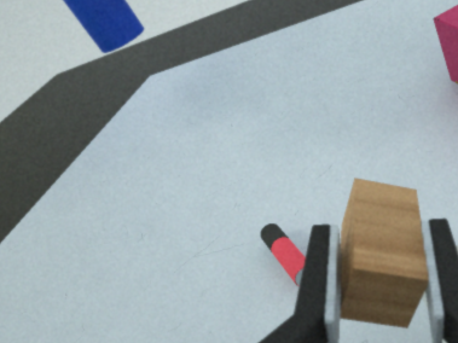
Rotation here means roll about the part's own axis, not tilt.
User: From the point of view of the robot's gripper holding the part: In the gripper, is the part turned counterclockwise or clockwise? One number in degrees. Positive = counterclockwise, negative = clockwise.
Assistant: -17
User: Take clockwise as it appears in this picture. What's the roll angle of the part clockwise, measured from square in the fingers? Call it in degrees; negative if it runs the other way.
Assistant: 17
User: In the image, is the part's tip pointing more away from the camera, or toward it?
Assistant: Away
